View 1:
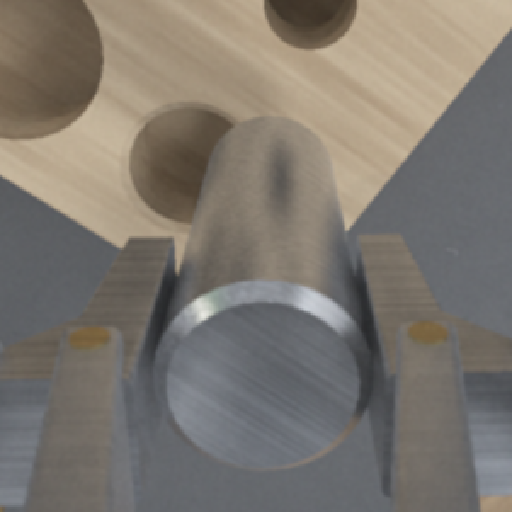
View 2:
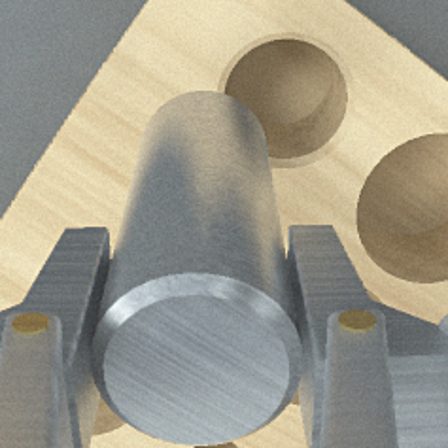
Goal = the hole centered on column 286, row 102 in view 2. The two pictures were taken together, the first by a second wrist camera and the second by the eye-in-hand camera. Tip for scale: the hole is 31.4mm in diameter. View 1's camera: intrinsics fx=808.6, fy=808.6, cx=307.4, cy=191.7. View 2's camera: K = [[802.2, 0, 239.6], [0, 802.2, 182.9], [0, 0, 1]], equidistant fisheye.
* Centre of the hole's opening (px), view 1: [190, 170]
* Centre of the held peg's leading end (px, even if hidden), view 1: [270, 174]
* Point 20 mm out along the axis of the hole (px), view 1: [181, 199]
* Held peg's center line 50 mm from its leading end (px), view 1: [267, 267]
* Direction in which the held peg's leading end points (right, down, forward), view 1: [-0.03, -0.33, 0.94]
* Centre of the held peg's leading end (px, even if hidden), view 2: [203, 148]
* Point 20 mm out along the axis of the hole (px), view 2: [294, 125]
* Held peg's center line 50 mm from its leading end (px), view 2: [200, 248]
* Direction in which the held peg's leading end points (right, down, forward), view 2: [-0.03, -0.38, 0.92]
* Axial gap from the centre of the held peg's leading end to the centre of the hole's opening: 1.93 cm
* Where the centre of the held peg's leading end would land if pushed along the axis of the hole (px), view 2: [204, 123]
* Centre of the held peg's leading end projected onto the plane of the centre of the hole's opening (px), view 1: [271, 148]
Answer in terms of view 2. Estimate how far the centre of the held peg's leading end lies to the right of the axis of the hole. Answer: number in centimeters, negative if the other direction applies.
-2.10
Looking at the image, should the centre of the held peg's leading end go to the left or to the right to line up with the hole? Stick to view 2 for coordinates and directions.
Right
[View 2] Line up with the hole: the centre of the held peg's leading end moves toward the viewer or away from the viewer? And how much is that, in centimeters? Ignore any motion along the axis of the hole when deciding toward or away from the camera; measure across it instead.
Toward, 0.27 cm
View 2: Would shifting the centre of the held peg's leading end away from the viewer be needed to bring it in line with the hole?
No
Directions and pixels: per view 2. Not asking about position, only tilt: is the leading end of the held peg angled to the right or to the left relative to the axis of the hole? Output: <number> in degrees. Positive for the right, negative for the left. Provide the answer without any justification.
0
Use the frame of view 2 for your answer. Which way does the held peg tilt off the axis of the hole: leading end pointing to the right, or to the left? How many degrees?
0 degrees
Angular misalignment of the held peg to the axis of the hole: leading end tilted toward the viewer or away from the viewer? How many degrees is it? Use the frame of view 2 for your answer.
Toward, 1 degree
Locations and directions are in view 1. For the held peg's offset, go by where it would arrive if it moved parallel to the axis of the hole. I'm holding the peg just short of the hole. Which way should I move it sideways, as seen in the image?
Left.
